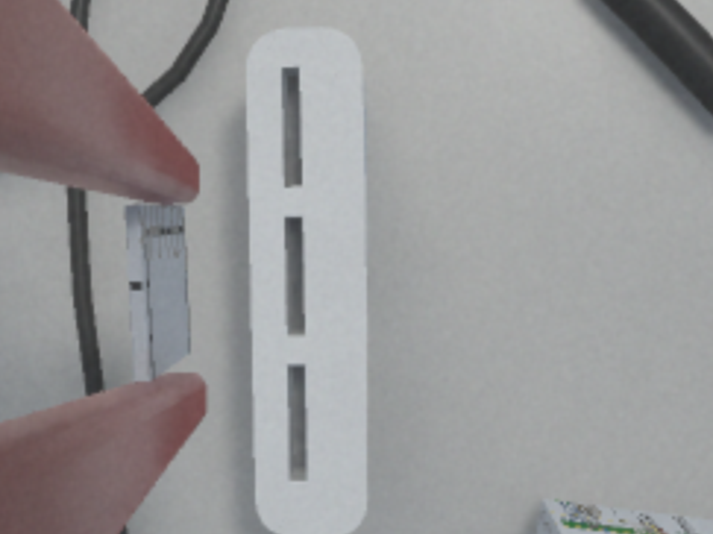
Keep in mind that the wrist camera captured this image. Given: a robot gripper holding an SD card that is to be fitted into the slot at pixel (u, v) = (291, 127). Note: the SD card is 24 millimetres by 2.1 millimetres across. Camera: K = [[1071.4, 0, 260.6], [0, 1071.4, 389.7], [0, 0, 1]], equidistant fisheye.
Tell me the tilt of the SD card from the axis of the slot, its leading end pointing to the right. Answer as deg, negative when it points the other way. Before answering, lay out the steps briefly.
Leading end at (181, 279)
30 mm back along its center line: (139, 293)
If it were straight, that would be at (139, 293)
The difference has a component of 0.0 px to the right
At about 7.17 px/mm, that's 0.0 / 7.17 = 0.0 mm
Its back end leans asin(0.0 / 30) = 0° that way
Answer: 0
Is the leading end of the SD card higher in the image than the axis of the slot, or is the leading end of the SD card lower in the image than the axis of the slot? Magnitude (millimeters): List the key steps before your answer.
Leading end at (181, 279), slot at (291, 127)
Gap along the axis ≈ 57.1 mm
Pushed straight in, it lands at (231, 263)
Its miss has a component of 136.7 px toward the bottom of the picture
Scale that way ≈ 4.65 px/mm
Offset = 136.7 / 4.65 = 29.4 mm
Answer: 29.4 mm lower
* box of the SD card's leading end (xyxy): [171, 205, 191, 352]
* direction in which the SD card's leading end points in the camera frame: [0.11, -0.16, 0.98]
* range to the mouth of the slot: 23.0 cm
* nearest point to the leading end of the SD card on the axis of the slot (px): (260, 98)
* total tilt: 0°
